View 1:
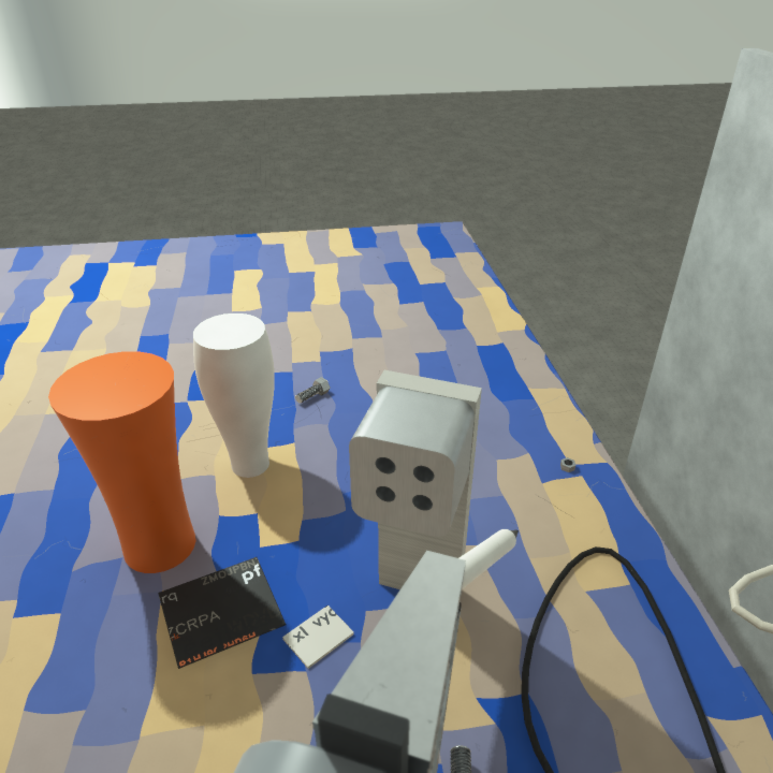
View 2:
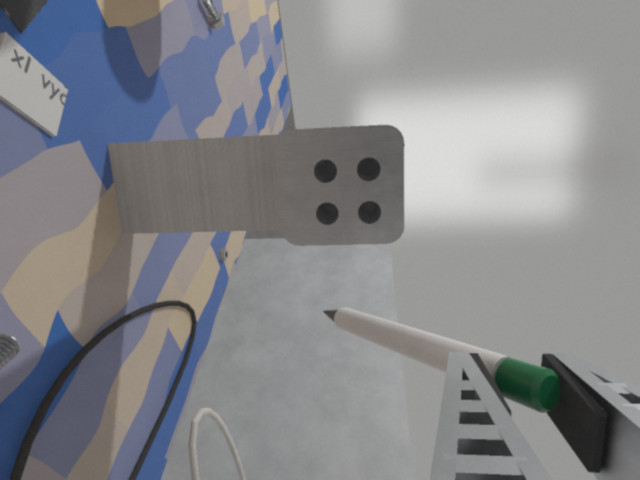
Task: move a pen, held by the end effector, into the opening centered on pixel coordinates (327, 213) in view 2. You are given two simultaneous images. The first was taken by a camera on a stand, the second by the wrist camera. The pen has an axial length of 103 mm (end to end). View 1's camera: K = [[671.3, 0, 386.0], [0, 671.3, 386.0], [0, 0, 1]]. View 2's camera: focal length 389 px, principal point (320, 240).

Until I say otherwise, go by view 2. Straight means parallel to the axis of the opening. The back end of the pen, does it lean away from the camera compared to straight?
No
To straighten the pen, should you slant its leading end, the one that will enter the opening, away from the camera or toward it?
toward
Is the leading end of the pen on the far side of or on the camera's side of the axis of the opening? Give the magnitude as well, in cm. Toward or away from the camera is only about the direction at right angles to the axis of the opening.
4.2 cm to the far side
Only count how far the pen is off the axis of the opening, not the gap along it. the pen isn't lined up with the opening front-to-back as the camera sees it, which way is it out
back, away from the camera
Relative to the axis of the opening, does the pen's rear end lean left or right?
Right
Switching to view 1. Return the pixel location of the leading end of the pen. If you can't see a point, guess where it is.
(517, 531)
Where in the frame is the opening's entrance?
(422, 502)
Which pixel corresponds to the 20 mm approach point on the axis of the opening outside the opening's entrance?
(409, 535)
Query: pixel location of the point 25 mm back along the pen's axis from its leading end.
(500, 543)
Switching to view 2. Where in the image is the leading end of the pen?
(324, 311)
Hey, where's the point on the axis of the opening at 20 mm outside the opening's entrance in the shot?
(322, 222)
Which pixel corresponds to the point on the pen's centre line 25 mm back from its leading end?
(352, 321)
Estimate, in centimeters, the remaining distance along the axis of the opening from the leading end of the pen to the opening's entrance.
0.0 cm
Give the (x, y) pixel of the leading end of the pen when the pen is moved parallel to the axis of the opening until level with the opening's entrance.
(324, 311)
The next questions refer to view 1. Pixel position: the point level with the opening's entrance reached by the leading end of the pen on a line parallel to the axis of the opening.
(517, 530)
